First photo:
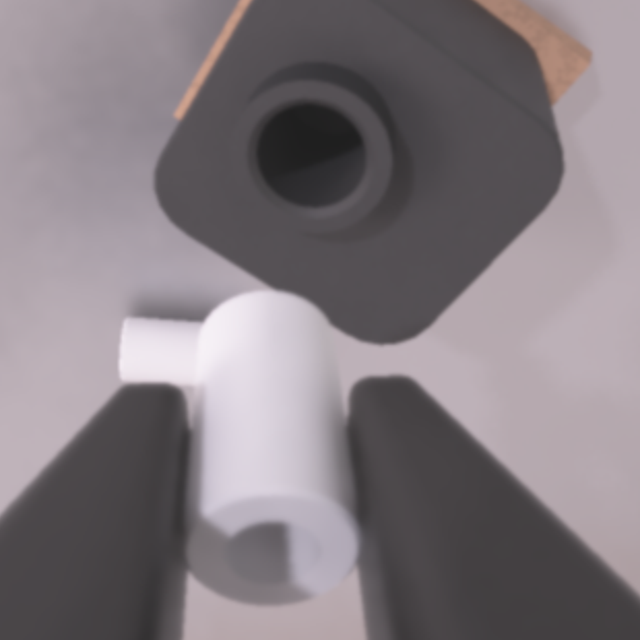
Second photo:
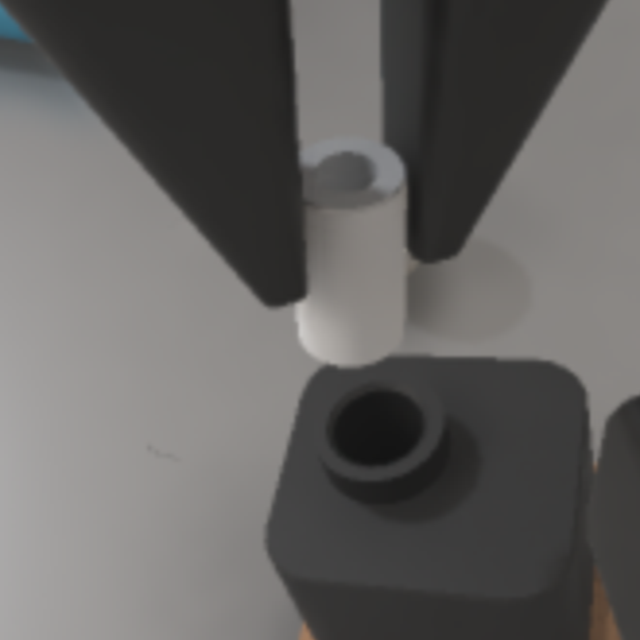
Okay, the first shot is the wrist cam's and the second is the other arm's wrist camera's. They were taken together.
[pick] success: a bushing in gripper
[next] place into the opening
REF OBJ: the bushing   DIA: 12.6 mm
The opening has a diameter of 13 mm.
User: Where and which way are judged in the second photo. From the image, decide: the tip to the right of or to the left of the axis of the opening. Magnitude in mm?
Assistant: Right, 0.7 mm
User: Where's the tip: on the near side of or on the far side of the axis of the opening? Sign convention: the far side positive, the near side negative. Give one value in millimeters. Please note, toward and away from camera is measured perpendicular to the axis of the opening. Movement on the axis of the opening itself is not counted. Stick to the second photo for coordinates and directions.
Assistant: -5.9
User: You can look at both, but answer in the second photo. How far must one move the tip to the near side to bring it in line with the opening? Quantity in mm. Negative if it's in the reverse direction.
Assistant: -5.9
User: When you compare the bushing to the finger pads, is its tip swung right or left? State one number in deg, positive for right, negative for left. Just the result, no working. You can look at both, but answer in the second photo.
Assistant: 0
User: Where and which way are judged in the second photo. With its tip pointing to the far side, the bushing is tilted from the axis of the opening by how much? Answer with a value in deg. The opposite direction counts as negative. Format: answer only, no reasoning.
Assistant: -1
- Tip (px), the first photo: (266, 348)
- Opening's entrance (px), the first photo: (309, 161)
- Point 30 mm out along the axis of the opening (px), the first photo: (261, 305)
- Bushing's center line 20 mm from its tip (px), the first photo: (271, 514)
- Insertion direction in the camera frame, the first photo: [0.16, -0.58, 0.80]
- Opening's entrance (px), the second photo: (377, 423)
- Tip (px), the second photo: (351, 327)
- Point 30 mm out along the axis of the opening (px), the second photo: (330, 284)
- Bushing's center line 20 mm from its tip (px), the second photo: (347, 198)
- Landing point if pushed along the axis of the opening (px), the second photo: (393, 455)
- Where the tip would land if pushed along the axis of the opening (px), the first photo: (309, 207)
